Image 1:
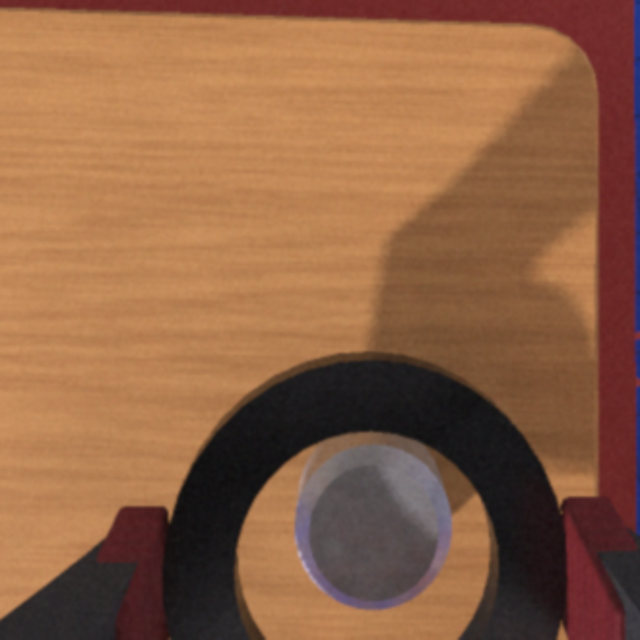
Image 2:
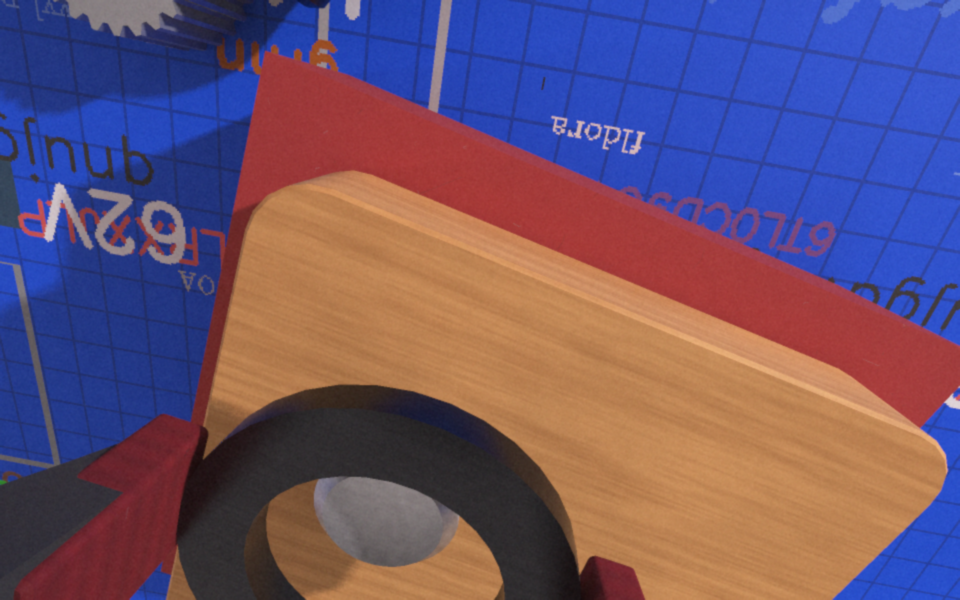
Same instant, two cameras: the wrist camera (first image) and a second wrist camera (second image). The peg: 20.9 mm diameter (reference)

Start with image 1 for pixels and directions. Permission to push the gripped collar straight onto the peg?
No. Swing the gripped collar's back end 2 deg to the left, pivoting on its leading end. Then push it straight on.
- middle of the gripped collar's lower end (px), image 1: (364, 550)
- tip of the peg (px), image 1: (373, 532)
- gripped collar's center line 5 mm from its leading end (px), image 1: (367, 568)
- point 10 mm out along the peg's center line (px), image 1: (376, 567)
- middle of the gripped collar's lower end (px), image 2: (383, 549)
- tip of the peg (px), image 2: (382, 522)
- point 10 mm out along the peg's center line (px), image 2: (360, 589)
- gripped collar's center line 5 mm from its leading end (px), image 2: (371, 584)
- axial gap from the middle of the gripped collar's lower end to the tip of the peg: 4.4 mm
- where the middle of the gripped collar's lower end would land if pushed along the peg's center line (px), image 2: (391, 522)
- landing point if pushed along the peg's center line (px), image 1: (364, 536)
